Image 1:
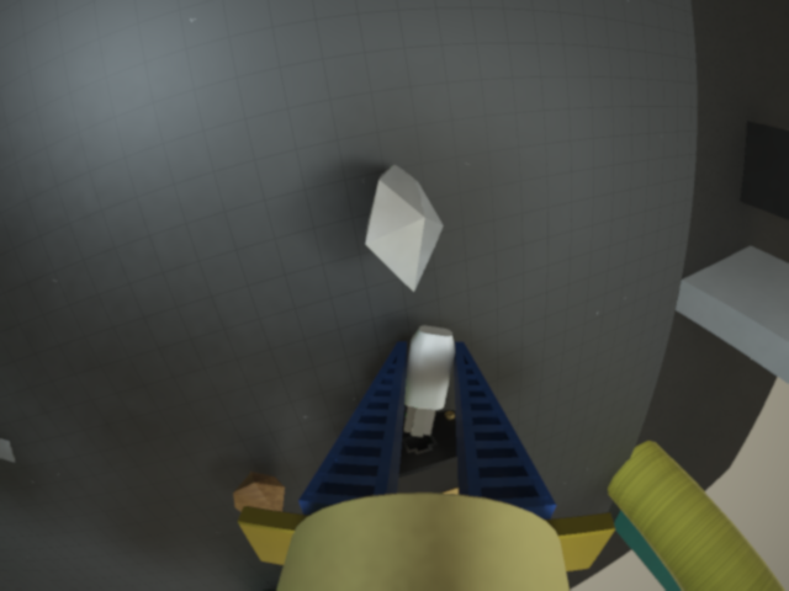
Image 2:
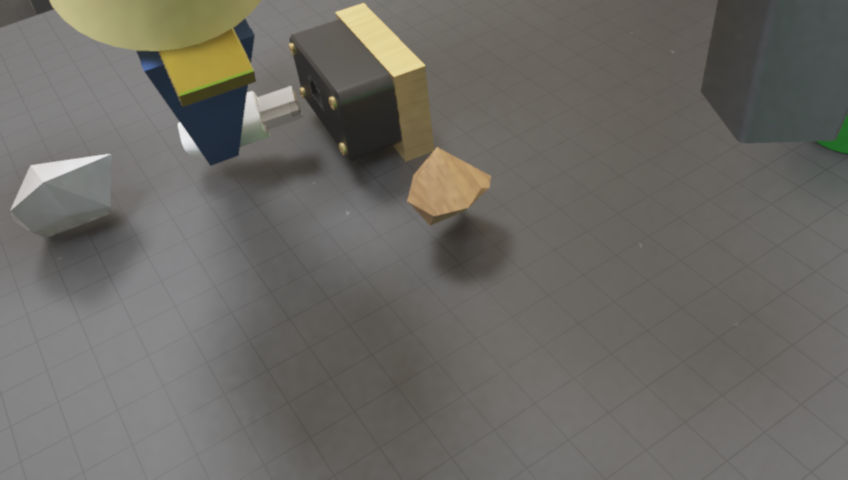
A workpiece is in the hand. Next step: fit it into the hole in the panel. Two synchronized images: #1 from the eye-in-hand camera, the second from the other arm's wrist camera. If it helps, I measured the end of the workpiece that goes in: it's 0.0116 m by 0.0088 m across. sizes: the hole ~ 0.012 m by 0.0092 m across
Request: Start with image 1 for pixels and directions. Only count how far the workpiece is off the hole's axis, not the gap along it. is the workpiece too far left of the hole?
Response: yes
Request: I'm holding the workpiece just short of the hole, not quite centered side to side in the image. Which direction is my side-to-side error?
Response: Leftward.
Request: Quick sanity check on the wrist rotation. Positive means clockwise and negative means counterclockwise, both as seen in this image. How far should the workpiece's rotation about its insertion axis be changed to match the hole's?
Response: -23°
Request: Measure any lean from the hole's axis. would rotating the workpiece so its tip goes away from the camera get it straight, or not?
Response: yes
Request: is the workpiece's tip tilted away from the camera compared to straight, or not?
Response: no
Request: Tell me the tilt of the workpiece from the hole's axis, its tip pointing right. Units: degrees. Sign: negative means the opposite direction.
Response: -9
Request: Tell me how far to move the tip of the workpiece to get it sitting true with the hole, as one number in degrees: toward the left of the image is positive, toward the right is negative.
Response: -9°
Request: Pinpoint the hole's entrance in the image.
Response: [419, 441]
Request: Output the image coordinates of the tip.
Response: [417, 429]
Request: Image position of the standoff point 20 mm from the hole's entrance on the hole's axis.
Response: [419, 410]
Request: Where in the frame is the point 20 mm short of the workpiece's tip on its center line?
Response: [424, 390]
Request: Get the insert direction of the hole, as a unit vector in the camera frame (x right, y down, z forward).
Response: [0.04, 0.89, 0.45]
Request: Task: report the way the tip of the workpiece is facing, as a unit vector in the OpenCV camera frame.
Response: [-0.14, 0.96, 0.25]
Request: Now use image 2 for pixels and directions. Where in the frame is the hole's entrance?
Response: [315, 93]
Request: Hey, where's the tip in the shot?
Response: [297, 101]
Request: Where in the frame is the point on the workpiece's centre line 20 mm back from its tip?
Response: [250, 117]
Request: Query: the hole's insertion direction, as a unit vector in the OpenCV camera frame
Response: [0.89, -0.37, 0.26]
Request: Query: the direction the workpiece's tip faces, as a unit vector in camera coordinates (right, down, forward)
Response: [0.95, -0.32, 0.00]
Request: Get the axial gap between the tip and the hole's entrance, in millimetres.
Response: 8
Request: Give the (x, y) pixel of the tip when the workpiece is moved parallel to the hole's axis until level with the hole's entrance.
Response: [316, 95]
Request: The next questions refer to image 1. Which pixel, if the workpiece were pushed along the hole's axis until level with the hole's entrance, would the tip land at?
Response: [417, 442]
